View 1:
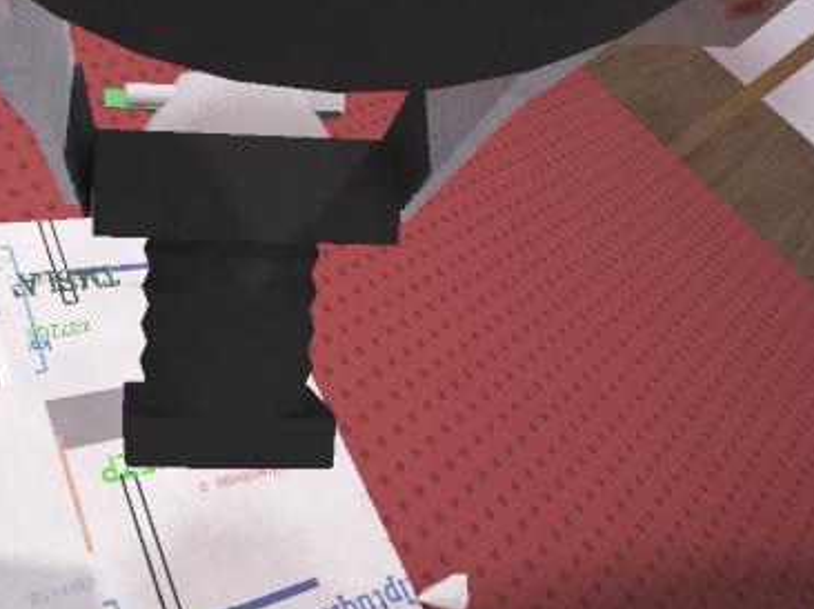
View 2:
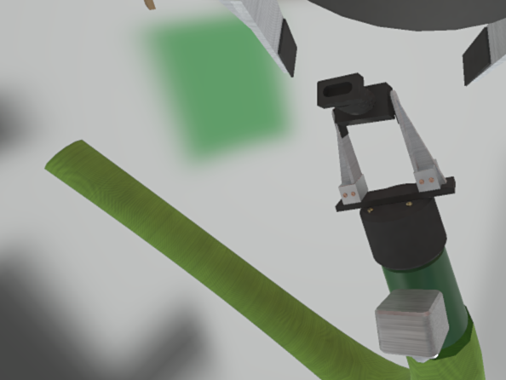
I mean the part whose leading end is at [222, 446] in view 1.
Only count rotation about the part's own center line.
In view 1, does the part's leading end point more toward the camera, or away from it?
Away
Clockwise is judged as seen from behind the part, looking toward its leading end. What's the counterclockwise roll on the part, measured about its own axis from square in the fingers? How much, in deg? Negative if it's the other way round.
7
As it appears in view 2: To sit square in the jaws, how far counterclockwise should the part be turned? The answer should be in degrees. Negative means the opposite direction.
7
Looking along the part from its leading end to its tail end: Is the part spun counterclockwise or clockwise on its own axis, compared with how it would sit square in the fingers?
Clockwise
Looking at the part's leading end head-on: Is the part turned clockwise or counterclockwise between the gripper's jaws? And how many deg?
Clockwise, 7°
